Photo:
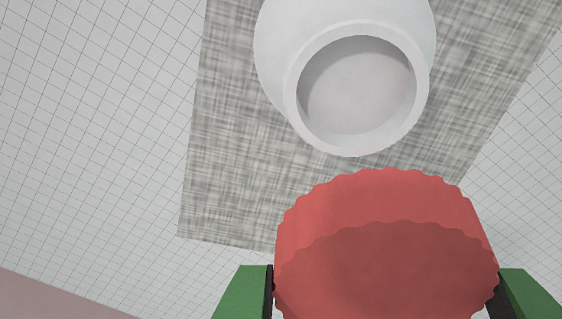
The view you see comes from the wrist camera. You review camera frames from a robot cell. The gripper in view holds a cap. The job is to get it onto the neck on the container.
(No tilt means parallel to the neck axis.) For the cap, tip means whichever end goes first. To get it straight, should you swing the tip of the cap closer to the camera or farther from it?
farther
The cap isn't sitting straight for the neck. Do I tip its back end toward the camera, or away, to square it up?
Toward
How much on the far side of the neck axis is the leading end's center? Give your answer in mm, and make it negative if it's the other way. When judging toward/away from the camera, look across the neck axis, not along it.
25.5
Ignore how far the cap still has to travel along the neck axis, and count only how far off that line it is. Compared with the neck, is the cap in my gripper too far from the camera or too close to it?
It's too far from the camera.
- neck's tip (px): (356, 96)
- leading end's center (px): (374, 242)
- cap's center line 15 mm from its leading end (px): (381, 285)
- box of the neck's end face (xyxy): [285, 23, 427, 156]
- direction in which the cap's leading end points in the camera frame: [-0.01, -0.67, 0.74]
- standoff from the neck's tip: 47.8 mm
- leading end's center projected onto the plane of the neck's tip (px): (356, 157)
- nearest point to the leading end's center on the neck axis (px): (377, 173)
